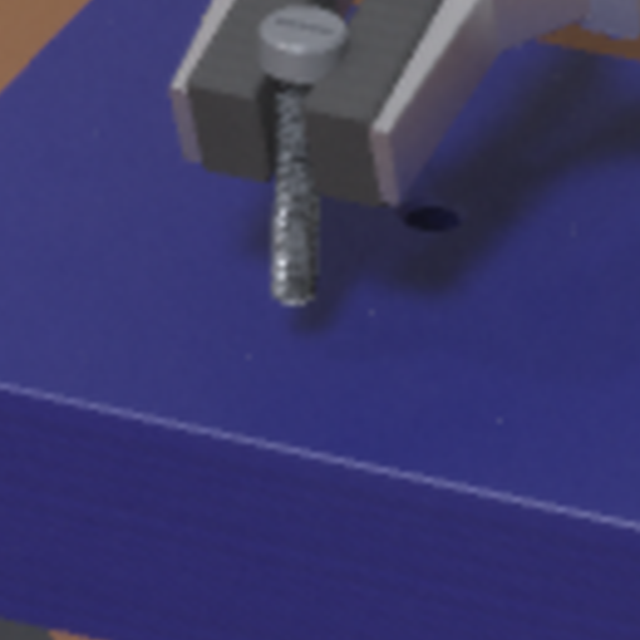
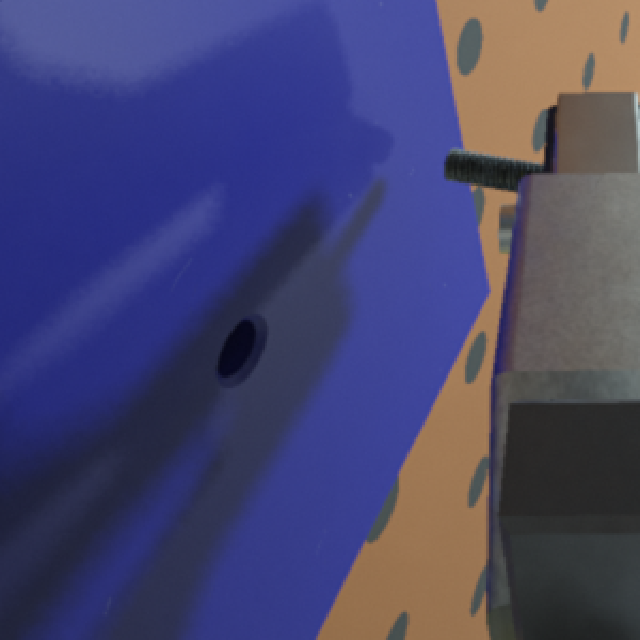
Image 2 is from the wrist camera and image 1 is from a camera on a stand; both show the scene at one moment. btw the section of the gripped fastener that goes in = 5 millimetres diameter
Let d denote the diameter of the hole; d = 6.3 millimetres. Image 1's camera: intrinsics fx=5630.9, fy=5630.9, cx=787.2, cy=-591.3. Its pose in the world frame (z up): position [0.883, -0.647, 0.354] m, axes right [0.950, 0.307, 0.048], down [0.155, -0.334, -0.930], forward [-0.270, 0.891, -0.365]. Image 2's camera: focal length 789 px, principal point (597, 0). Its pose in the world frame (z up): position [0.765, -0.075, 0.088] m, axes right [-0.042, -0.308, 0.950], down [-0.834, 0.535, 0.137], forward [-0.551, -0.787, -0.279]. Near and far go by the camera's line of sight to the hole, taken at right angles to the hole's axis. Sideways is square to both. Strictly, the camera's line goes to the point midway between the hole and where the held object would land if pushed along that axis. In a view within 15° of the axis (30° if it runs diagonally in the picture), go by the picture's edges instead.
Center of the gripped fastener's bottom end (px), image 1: (293, 293)
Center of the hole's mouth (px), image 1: (432, 213)
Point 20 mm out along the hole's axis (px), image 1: (436, 59)
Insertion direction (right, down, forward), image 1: [-0.05, 0.93, 0.36]
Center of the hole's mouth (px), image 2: (243, 350)
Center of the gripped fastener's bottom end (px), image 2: (450, 164)
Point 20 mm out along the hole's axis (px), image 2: (395, 398)
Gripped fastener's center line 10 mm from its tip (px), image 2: (512, 175)
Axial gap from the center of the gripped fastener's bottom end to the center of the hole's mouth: 8.1 mm
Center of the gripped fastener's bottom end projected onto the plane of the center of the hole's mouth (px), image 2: (402, 154)
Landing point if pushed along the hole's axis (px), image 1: (292, 358)
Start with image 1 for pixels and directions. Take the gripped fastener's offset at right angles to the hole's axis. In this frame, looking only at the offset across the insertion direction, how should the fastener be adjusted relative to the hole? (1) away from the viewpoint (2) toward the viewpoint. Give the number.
1
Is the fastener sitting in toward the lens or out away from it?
in
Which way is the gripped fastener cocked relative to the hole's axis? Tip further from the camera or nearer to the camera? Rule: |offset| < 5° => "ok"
ok
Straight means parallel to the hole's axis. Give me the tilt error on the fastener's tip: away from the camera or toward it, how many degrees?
Away from the camera, 2°
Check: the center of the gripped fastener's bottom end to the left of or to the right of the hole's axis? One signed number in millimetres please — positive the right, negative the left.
-15.3
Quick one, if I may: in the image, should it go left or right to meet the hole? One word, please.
right
